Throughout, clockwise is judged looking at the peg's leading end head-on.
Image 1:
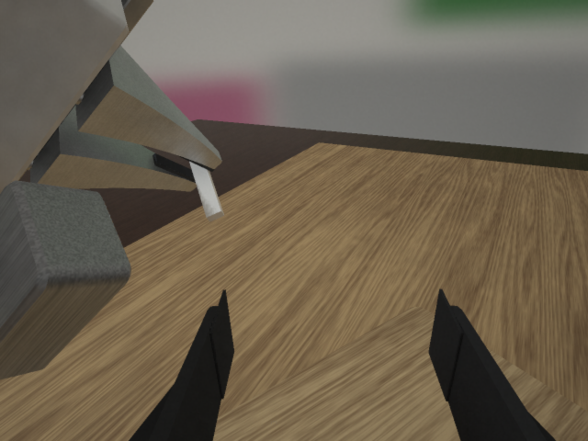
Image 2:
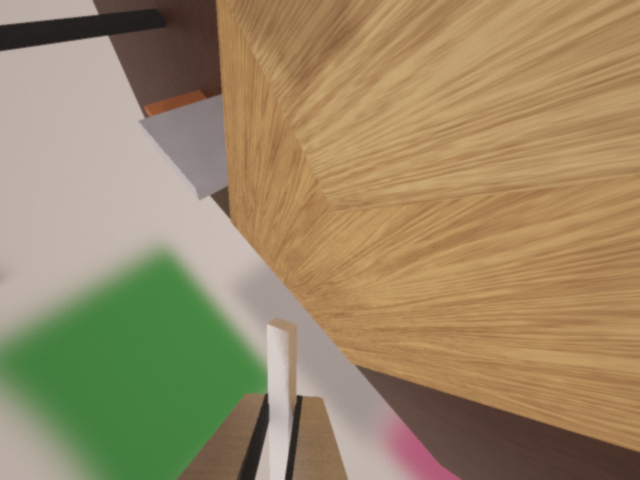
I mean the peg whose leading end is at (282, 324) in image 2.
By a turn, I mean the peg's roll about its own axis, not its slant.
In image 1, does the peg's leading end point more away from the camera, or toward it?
Toward
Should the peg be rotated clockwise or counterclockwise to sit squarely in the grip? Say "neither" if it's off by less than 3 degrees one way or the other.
Counterclockwise
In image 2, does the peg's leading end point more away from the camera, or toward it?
Toward
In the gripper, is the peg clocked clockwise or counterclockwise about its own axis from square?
Clockwise
